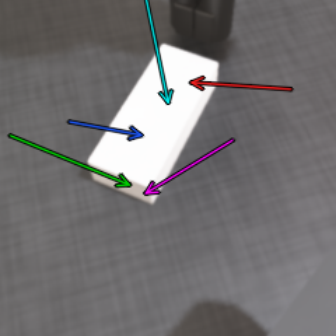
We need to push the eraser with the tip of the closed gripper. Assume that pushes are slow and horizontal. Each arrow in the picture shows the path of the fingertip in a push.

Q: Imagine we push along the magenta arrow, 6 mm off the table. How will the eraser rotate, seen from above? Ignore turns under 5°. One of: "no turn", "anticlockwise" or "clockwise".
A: clockwise
